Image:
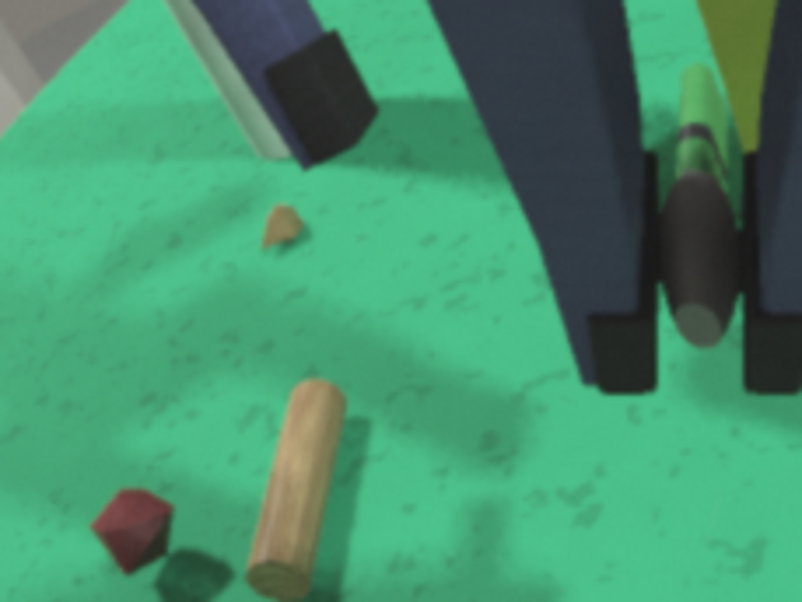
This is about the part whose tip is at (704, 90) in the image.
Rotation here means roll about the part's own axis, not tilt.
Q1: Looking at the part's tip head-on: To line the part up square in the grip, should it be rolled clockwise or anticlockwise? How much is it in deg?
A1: anticlockwise, 15°

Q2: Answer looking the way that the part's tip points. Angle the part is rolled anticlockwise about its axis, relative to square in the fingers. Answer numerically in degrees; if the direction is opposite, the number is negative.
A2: 15

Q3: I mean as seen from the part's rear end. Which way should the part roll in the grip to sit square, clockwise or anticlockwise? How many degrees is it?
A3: clockwise, 15°
